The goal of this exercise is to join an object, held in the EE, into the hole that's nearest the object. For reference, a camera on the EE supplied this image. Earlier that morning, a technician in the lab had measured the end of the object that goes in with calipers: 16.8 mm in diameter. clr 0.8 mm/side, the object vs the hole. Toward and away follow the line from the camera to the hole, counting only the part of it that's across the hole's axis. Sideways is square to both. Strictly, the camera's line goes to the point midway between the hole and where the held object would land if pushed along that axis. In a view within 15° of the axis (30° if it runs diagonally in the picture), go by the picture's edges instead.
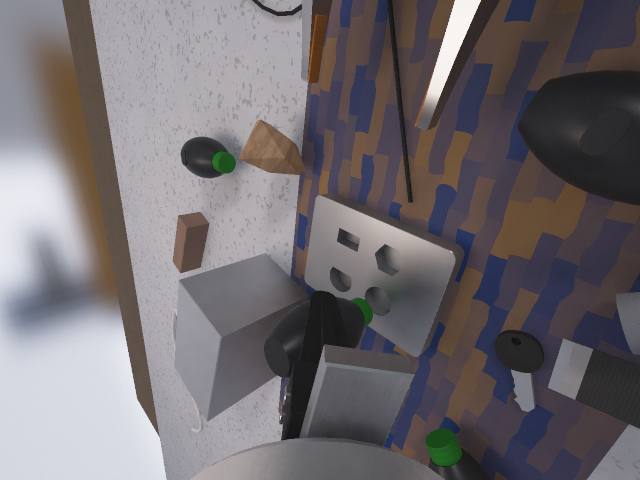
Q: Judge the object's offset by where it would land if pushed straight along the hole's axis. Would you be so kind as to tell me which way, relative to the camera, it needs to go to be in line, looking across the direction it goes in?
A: Toward the camera

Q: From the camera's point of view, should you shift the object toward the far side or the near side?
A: The near side

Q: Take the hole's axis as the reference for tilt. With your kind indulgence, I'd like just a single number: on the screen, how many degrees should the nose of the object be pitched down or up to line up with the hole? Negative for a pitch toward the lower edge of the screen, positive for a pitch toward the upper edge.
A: +3°

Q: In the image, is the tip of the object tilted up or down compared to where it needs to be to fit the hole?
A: down

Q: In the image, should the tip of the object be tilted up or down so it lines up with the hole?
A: up

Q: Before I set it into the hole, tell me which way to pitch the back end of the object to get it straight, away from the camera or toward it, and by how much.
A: Away from the camera by 2°

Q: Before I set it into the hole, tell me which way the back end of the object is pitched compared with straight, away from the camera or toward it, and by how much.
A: Toward the camera by 2°
